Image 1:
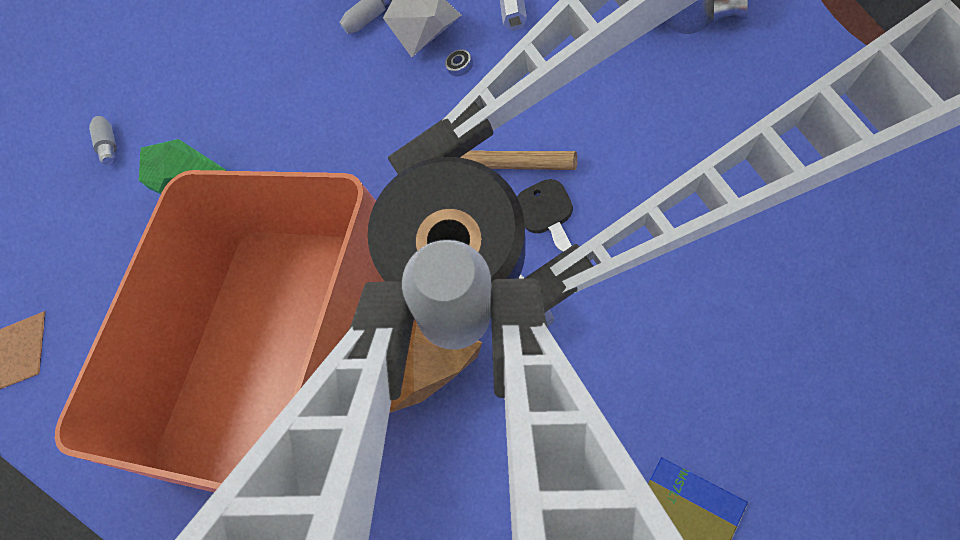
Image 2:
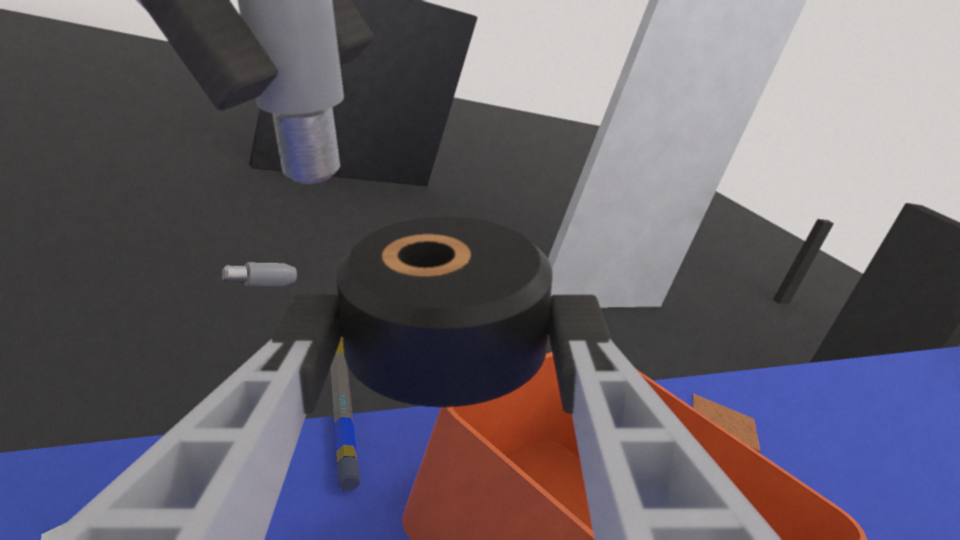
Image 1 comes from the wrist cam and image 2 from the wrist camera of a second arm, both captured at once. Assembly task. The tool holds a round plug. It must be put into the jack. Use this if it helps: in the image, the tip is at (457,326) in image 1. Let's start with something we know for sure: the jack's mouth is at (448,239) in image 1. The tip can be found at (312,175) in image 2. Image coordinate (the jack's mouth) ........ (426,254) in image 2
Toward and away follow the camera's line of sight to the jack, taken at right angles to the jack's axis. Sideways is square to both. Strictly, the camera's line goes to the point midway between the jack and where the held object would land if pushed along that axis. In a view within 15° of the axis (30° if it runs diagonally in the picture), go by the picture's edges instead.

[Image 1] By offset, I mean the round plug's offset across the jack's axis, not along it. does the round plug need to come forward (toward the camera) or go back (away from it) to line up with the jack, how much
back, 21.9 mm
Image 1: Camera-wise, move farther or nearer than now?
Farther
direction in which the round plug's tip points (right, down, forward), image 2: [0.01, 0.84, 0.54]
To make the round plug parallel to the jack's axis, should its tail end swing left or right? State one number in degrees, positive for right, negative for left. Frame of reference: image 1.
-3
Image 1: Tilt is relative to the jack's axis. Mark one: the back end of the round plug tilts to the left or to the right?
right
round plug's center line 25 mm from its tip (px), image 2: (290,32)
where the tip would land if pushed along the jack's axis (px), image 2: (318,229)
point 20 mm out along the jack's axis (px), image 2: (423,145)
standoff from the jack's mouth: 10.8 mm
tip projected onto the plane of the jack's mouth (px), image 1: (462,335)
